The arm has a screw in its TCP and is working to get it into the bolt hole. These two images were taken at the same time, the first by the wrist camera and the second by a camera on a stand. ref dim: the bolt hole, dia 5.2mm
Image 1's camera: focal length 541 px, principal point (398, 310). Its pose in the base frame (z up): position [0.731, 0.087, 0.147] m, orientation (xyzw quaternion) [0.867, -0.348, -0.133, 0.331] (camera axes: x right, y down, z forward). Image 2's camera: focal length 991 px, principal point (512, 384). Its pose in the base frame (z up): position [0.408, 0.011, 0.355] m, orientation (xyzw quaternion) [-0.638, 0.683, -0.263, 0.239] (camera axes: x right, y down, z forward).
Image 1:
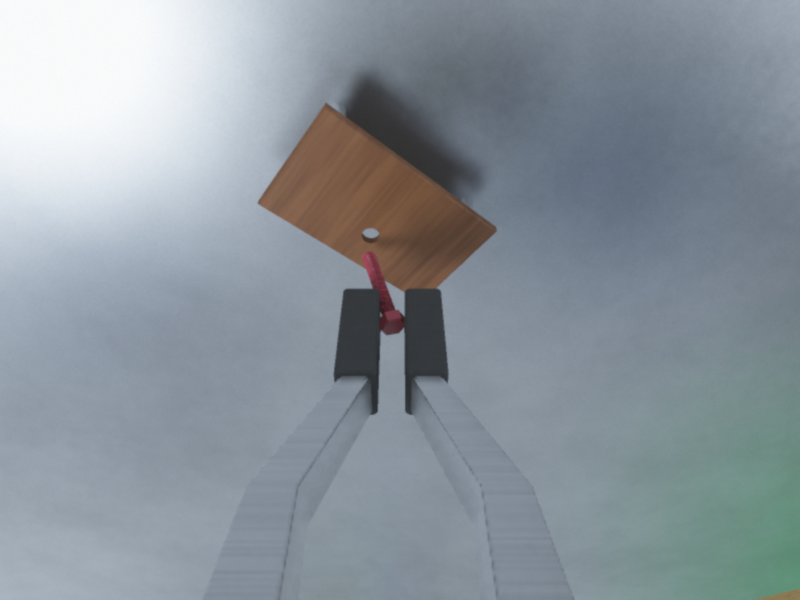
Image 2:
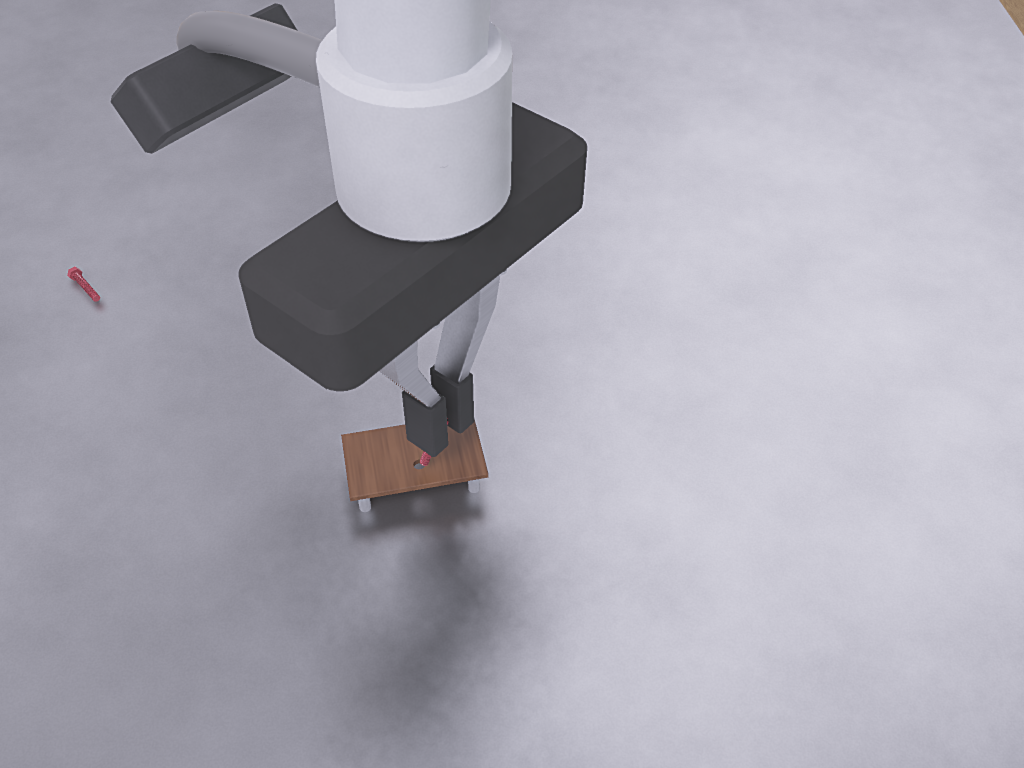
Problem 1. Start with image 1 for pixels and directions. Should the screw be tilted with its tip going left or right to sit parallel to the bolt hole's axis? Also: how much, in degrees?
right, 16.7°
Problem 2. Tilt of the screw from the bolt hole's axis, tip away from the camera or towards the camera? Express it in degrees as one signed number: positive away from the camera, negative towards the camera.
-7.5
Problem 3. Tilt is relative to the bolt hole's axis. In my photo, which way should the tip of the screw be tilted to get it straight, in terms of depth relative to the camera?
Away from the camera
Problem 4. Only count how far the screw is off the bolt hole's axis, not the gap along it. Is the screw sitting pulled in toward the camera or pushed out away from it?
Pushed out away from the camera, 4 mm.
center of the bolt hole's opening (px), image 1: (370, 235)
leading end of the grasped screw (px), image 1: (368, 256)
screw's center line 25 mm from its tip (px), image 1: (392, 322)
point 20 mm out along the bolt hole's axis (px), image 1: (367, 279)
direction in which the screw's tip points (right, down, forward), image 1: [-0.27, -0.74, 0.61]
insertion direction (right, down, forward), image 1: [0.00, -0.67, 0.75]
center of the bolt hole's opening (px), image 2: (419, 464)
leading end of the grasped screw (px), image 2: (424, 462)
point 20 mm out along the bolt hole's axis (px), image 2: (416, 434)
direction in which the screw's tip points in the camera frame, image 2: [-0.30, 0.72, 0.63]
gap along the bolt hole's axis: 5 mm
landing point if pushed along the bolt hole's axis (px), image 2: (424, 469)
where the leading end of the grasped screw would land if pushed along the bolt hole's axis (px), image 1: (369, 246)
